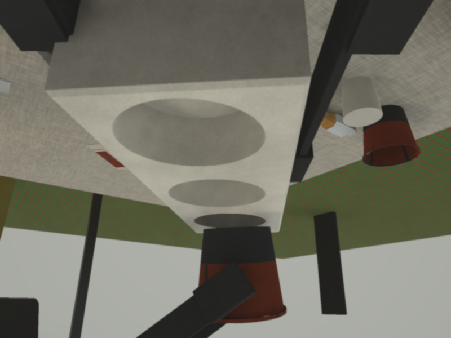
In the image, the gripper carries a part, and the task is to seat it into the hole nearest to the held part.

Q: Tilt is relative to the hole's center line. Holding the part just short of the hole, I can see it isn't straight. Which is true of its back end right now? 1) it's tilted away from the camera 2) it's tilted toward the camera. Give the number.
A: 1

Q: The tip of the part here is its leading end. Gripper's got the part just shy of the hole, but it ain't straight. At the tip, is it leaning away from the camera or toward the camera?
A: Toward

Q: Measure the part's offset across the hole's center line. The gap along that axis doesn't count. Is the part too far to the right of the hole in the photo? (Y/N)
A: Y

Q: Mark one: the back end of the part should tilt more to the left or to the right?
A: left

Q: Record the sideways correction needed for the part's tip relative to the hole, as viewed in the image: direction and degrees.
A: Right, 2.3°
